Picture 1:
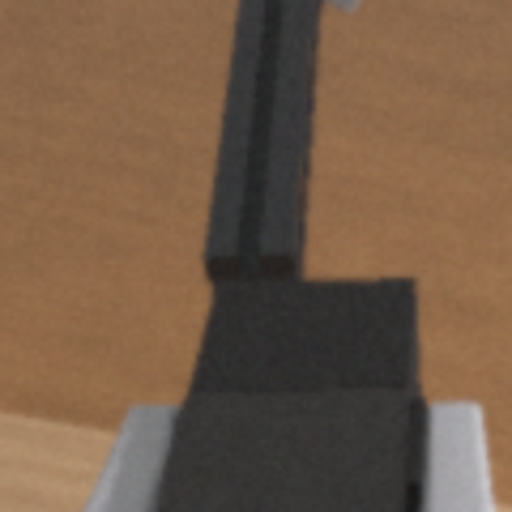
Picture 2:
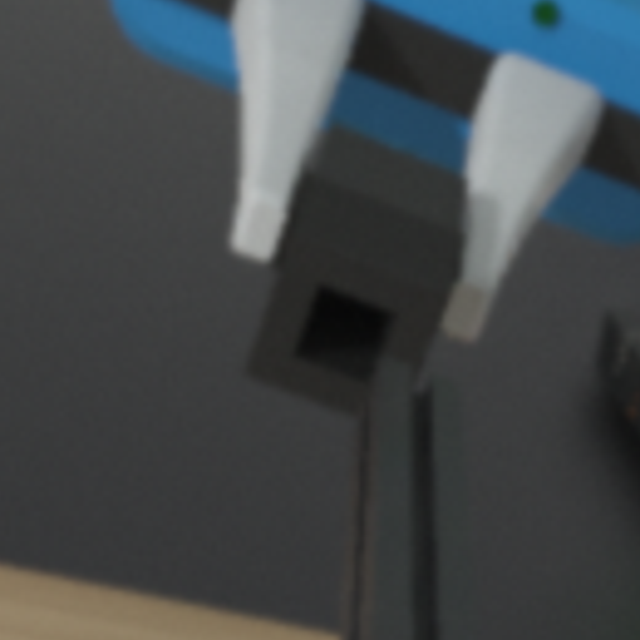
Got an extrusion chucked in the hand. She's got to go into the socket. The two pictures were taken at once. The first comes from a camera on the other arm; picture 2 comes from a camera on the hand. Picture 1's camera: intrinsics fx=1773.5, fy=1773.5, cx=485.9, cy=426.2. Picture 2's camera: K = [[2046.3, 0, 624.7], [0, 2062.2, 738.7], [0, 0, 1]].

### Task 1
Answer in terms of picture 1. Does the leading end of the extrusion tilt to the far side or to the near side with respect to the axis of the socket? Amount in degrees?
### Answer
6° to the far side

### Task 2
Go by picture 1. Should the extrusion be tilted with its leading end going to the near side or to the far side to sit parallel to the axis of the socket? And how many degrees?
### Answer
6° to the near side

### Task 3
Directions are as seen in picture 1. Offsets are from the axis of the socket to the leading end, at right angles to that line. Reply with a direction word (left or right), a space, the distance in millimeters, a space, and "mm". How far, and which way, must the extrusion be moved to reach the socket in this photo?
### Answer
right 9.1 mm

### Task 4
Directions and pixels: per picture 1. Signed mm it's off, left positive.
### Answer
9.1 mm
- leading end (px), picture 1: (252, 291)
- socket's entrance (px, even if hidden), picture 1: (324, 361)
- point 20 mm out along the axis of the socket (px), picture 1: (338, 269)
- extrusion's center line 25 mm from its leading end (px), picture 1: (264, 171)
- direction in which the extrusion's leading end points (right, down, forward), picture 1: [0.04, 0.65, -0.75]
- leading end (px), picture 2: (406, 406)
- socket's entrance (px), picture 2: (345, 335)
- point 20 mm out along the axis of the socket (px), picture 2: (327, 402)
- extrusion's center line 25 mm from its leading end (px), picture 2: (406, 483)
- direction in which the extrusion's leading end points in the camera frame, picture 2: [-0.09, -0.48, 0.87]
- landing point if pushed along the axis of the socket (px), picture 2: (416, 358)
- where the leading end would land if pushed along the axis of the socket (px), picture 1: (237, 358)

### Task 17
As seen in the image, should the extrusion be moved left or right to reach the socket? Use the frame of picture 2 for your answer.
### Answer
Left

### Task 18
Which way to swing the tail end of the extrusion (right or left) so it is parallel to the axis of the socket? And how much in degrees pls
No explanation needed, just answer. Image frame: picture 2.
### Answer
3° left
